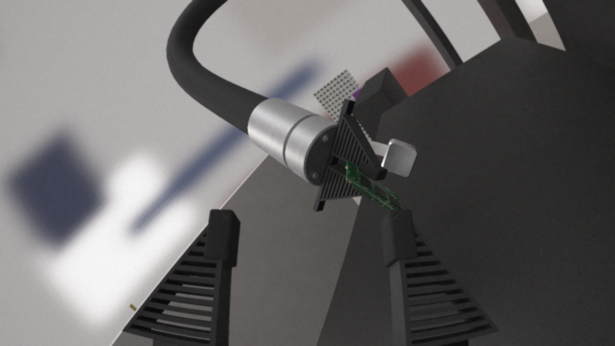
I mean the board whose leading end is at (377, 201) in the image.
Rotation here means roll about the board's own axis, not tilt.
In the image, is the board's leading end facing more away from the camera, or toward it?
toward

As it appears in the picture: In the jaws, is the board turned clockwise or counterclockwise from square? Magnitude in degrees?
clockwise, 19°

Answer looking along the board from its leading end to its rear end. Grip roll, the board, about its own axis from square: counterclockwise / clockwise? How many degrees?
clockwise, 19°
